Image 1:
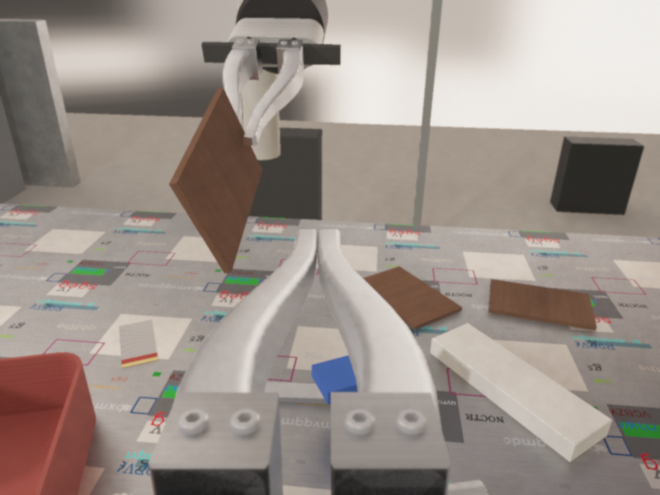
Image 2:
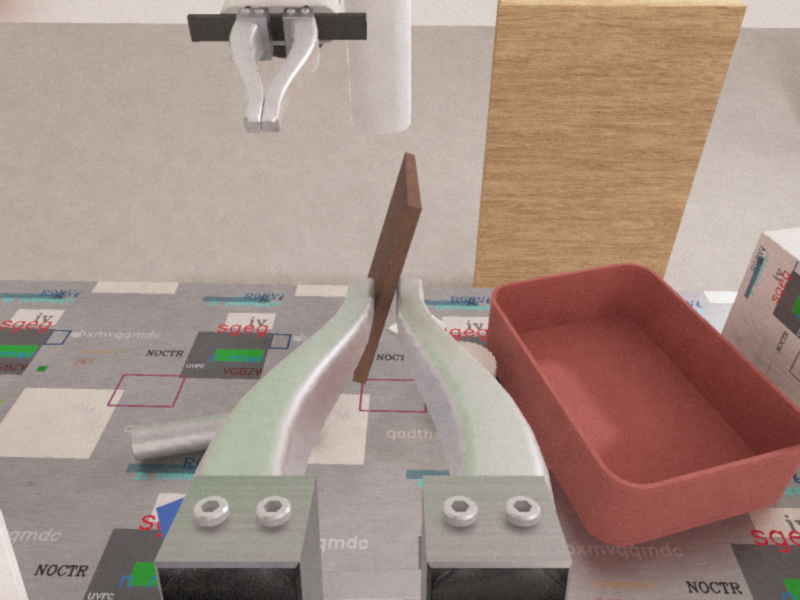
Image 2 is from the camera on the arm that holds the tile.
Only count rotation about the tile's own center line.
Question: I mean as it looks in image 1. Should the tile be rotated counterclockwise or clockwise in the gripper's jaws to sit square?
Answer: clockwise
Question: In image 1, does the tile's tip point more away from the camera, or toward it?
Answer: toward
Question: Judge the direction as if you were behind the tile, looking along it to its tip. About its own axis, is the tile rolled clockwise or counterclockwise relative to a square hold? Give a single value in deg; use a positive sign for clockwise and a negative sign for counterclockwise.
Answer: 17
